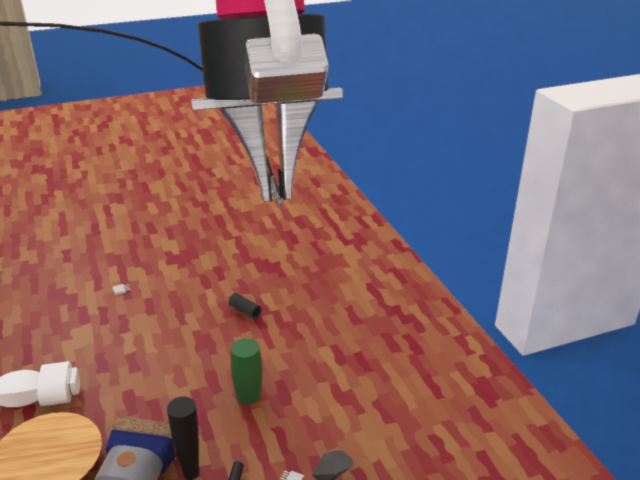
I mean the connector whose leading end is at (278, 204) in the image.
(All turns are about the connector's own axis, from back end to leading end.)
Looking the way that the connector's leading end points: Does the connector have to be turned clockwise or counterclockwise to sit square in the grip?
Counterclockwise

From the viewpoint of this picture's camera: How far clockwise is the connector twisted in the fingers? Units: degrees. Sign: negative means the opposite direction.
-20

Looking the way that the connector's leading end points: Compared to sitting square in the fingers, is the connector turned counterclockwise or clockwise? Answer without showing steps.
Clockwise

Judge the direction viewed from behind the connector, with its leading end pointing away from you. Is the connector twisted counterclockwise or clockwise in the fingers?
Clockwise
